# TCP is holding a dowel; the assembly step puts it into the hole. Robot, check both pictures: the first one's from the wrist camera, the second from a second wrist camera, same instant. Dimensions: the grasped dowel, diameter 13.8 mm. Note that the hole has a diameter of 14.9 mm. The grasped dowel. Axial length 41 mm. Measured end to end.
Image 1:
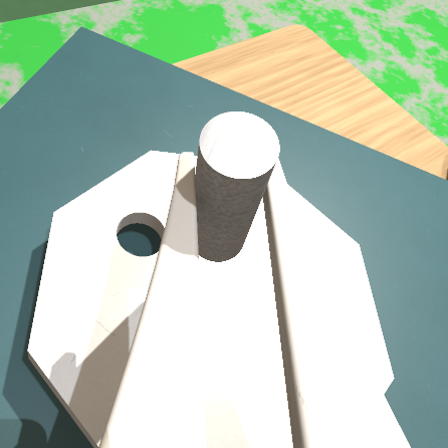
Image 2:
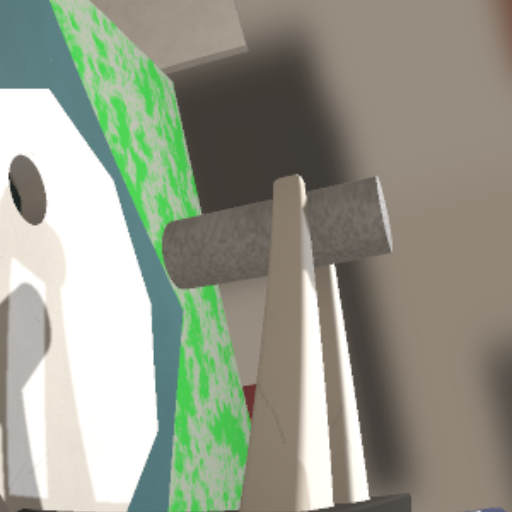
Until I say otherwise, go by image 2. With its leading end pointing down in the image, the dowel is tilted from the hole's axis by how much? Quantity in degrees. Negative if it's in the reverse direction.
-1
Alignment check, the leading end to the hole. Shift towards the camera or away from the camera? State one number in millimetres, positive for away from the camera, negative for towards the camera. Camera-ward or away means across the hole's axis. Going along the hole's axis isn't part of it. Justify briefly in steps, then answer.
Image 2: leading end at (179, 255), hole at (28, 189)
Image 1: leading end at (216, 234), hole at (141, 233)
Let g be the gap along the axis, d the offset away from image 2's camera, and s the offset downward in image 2
s ≈ 20.0 mm
In image 2 it looks 24.7 mm out along the axis: 0.88 g + 0.47 d - 0.05 s = 24.7
In image 1 it looks 17.5 mm across the axis (right is positive): 0.68 d + 0.73 s = 17.5
Solving: g = 26.9 mm, d = 4.3 mm
So: -4.3
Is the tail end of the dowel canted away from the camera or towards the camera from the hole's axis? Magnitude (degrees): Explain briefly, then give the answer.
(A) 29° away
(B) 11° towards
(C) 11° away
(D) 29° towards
If it were straight, the dowel would be seen about 75° from end-on
It's seen about 64° from end-on
Its tail end leans 75 - 64 = 11° towards the camera, so its leading end points away from the camera
So: B
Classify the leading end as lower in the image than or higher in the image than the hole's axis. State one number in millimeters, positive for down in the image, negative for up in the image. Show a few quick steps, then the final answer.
Leading end at (179, 255), hole at (28, 189)
Gap along the axis ≈ 26.9 mm
Pushed straight in, it lands at (60, 280)
Its miss has a component of 96.2 px down in the image
Scale that way ≈ 4.8 px/mm
Offset = 96.2 / 4.8 = 20.0 mm
So: +20.0
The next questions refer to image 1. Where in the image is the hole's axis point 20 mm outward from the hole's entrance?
(151, 196)
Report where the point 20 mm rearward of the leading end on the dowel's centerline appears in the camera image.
(225, 197)
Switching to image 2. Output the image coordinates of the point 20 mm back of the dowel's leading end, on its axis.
(274, 236)
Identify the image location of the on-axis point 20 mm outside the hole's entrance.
(116, 165)
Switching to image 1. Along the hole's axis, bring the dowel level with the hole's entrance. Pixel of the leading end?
(192, 281)
